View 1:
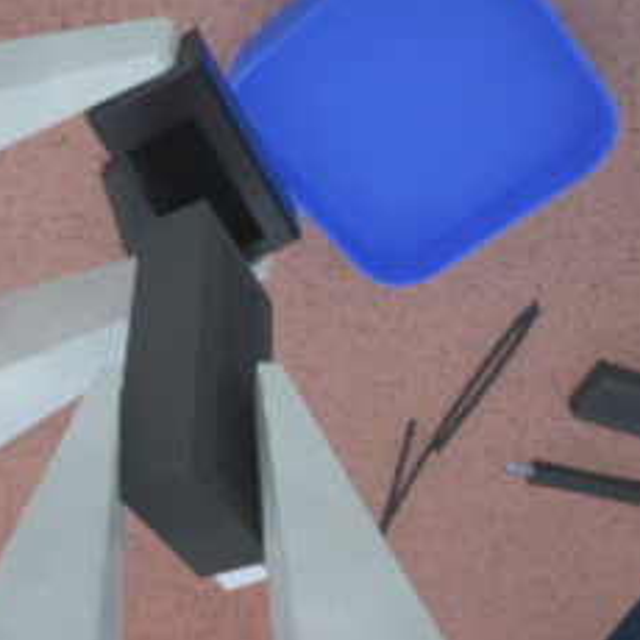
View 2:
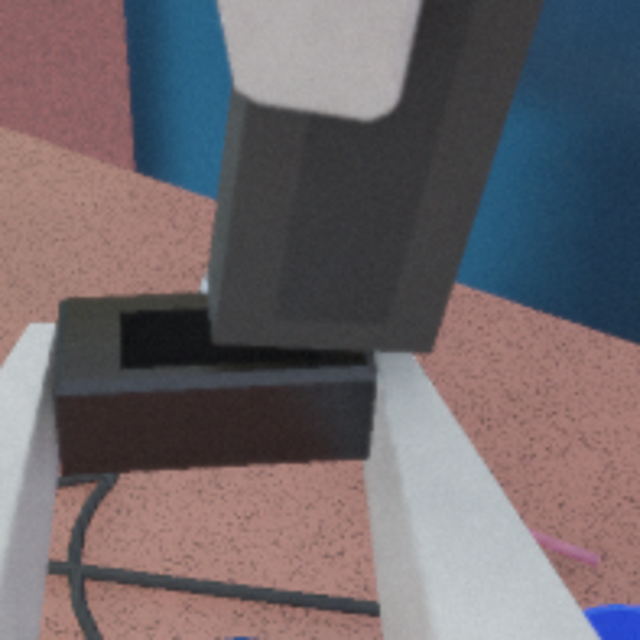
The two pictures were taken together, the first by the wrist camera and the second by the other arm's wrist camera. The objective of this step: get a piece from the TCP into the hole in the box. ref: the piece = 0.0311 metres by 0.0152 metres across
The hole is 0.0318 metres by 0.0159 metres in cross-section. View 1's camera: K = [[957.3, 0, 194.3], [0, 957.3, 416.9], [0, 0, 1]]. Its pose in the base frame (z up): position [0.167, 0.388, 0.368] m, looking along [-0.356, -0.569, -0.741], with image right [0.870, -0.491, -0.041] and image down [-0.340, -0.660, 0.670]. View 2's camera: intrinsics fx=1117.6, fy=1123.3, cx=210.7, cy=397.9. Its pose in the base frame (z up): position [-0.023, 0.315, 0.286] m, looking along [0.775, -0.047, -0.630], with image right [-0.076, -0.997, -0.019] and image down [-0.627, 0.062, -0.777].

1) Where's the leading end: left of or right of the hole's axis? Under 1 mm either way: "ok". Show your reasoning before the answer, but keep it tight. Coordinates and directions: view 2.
Leading end at (316, 316), hole at (226, 334)
Gap along the axis ≈ 5.3 mm
Pushed straight in, it lands at (314, 347)
Its miss has a component of 88.7 px right
Scale that way ≈ 6.76 px/mm
Offset = 88.7 / 6.76 = 13.1 mm
=> right
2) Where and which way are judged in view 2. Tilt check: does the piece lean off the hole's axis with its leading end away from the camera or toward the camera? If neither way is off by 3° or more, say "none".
away
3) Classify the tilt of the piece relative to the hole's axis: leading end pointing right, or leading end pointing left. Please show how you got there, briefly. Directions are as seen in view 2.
Leading end at (316, 316)
30 mm back along its center line: (357, 129)
If it were straight, that would be at (327, 115)
The difference has a component of 29.3 px right
At about 7.9 px/mm, that's 29.3 / 7.9 = 3.7 mm
Its rear end leans asin(3.7 / 30) = 7° that way, so its leading end points left
=> left
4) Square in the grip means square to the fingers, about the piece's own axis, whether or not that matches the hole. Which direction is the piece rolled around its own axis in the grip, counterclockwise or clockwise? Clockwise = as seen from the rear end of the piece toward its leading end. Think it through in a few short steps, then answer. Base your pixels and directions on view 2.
Across its leading end, its midline runs from (209, 310) to (421, 321)
Square in the fingers, that would run from (218, 280) to (418, 353)
So it's rolled about 28° counterclockwise
=> counterclockwise
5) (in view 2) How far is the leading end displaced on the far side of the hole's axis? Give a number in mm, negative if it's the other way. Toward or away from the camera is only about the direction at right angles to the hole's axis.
-2.8
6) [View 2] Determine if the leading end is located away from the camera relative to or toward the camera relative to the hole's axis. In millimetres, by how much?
toward, 2.8 mm
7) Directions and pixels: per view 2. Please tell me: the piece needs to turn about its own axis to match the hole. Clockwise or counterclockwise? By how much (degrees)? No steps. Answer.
counterclockwise, 1°
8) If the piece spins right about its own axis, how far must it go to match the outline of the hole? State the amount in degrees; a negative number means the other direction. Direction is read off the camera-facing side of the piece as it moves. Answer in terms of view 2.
1
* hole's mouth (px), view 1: (198, 196)
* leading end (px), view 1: (208, 264)
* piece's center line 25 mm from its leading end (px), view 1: (204, 348)
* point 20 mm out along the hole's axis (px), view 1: (200, 246)
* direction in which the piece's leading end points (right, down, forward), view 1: [0.04, -0.77, 0.64]
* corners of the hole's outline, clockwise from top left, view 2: (119, 311), (323, 302), (340, 358), (120, 369)
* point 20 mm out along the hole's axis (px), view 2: (226, 212)
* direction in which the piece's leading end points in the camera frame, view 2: [-0.11, 0.73, 0.67]
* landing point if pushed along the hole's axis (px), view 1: (208, 251)
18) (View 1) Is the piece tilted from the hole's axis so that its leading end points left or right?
right
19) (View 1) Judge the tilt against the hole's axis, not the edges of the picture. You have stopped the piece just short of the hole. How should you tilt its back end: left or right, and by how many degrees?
Right, 4°
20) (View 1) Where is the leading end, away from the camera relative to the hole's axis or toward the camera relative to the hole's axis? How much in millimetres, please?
away, 13.3 mm
